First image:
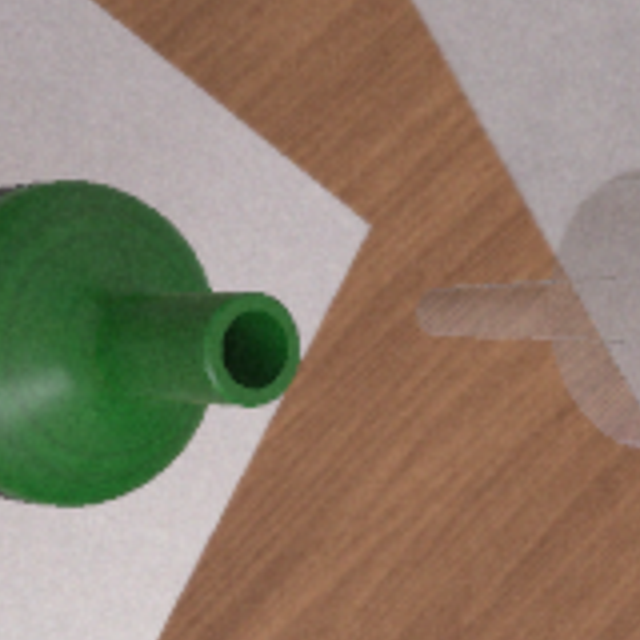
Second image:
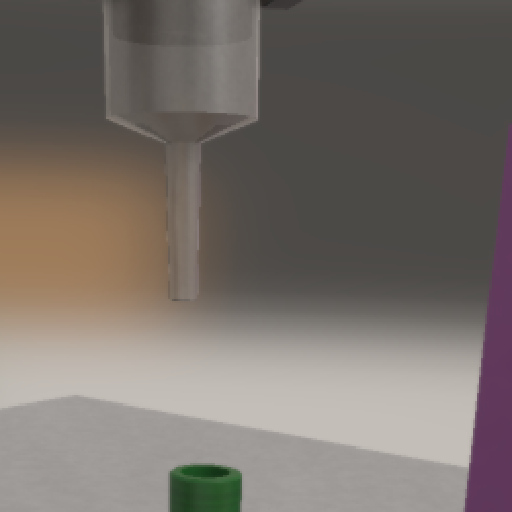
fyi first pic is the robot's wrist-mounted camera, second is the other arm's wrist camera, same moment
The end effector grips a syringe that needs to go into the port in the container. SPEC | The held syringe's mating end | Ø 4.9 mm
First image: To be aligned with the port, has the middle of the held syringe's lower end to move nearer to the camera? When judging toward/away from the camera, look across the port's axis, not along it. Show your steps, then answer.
The first image: leading end at (434, 311), port at (255, 349)
The second image: leading end at (183, 300), port at (205, 471)
Let g be the gap along the axis, d the offset away from the first image's camera, and s the offset downward in the first image
s ≈ -3.6 mm
In the first image it looks 14.7 mm out along the axis: 0.55 g + 0.83 d + 0.01 s = 14.7
In the second image it looks 23.9 mm out along the axis: 0.97 g + 0.23 d + 0.06 s = 23.9
Solving: g = 24.5 mm, d = 1.5 mm
So: Yes

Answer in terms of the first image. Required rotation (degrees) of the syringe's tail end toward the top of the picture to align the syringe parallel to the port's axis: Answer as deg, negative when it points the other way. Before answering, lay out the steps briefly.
Leading end at (434, 311)
20 mm back along its center line: (617, 308)
If it were straight, that would be at (608, 311)
The difference has a component of 3.1 px toward the top of the picture
At about 13.54 px/mm, that's 3.1 / 13.54 = 0.2 mm
Its tail end leans asin(0.2 / 20) = 1° that way, so its leading end points toward the bottom of the picture
So: -1

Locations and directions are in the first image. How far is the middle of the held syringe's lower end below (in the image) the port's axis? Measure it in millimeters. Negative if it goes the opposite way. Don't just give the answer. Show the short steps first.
Leading end at (434, 311), port at (255, 349)
Gap along the axis ≈ 24.5 mm
Pushed straight in, it lands at (268, 311)
Its miss has a component of 37.8 px toward the top of the picture
Scale that way ≈ 10.62 px/mm
Offset = 37.8 / 10.62 = 3.6 mm
So: -3.6

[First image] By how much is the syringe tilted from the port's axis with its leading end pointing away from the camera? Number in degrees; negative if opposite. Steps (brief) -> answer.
Leading end at (434, 311)
20 mm back along its center line: (617, 308)
If it were straight, that would be at (608, 311)
The difference has a component of 8.9 px further from the camera
At about 10.1 px/mm, that's 8.9 / 10.1 = 0.9 mm
Its tail end leans asin(0.9 / 20) = 3° that way, so its leading end points nearer to the camera
So: -3
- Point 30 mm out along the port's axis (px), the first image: (463, 356)
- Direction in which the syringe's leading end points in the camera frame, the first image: [-0.51, 0.01, 0.86]
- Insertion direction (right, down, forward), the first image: [-0.48, 0.00, 0.88]
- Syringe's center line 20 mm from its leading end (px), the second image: (182, 145)
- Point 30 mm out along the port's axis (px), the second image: (211, 259)
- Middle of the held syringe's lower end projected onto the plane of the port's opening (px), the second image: (180, 470)

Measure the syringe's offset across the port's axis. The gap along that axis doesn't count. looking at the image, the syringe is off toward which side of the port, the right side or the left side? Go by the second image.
the left side

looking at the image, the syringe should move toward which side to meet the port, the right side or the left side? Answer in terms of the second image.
the right side
